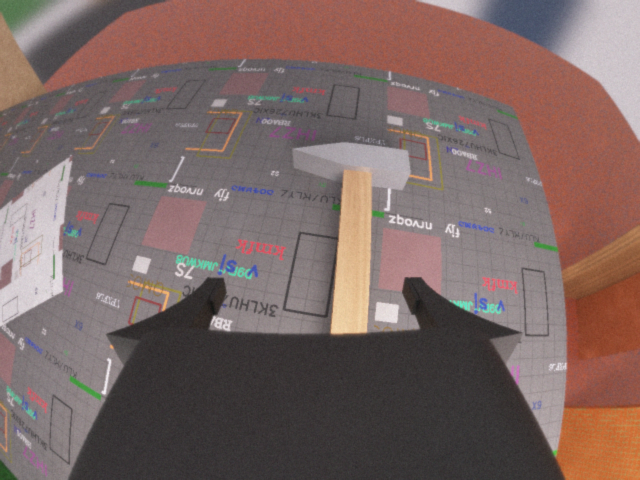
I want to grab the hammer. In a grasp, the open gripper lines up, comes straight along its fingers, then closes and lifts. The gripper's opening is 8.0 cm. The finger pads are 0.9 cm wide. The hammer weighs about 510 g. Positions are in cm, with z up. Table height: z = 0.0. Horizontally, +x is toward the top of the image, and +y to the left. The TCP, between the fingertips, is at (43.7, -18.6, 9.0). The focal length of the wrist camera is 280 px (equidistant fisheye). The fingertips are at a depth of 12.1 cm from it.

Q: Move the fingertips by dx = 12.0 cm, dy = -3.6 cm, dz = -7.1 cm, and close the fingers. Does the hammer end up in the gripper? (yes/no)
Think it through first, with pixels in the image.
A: Open fingertips: (311, 170) and (401, 172)
Their height above the table: 1.9 cm
Way in: a finger hits the hammer at (410, 172).
Answer: no

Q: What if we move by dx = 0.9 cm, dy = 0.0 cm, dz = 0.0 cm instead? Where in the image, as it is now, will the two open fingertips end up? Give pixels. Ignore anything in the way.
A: (227, 265) and (400, 264)

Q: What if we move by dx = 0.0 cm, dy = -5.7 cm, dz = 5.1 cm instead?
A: (377, 237) and (571, 238)

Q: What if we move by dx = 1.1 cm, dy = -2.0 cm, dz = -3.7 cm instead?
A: (280, 284) and (415, 282)

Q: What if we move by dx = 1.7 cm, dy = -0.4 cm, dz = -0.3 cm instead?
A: (239, 252) and (405, 252)
